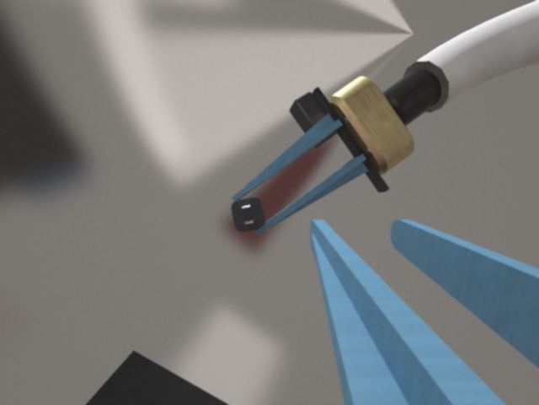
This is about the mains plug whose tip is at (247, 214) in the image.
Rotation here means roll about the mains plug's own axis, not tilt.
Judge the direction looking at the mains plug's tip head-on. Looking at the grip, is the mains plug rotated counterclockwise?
No
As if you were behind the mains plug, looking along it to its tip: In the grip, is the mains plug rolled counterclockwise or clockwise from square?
Counterclockwise
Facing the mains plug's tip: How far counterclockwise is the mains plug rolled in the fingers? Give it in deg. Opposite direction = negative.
-24
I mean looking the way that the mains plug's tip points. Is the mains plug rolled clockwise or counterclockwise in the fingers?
Counterclockwise
